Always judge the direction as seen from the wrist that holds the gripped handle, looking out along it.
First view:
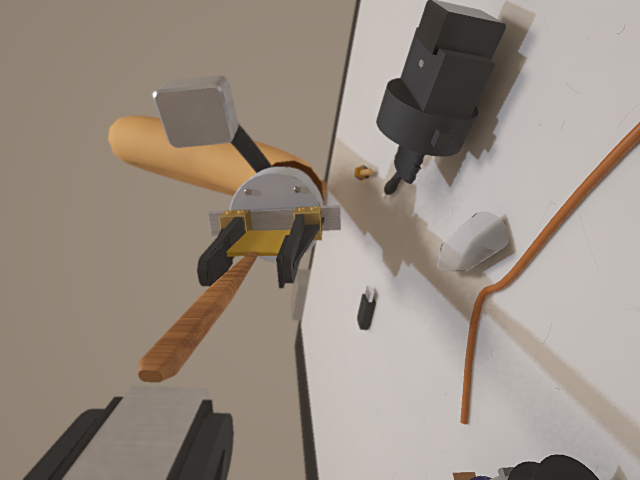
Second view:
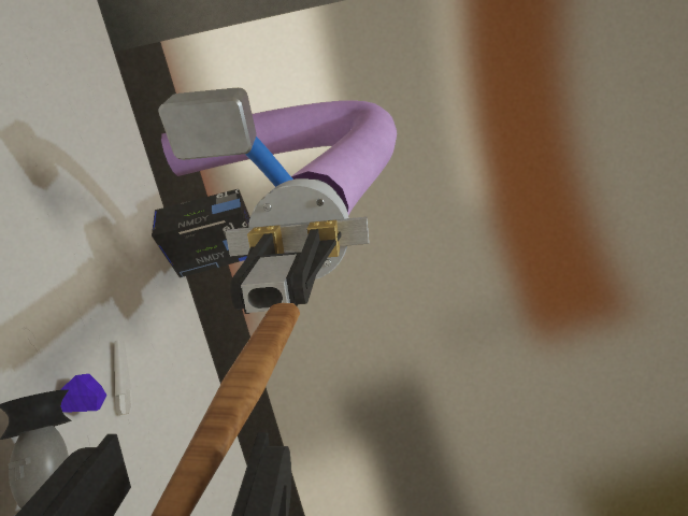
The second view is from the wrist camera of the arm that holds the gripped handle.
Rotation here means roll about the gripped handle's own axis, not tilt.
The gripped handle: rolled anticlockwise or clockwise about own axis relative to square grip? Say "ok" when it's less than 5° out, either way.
ok
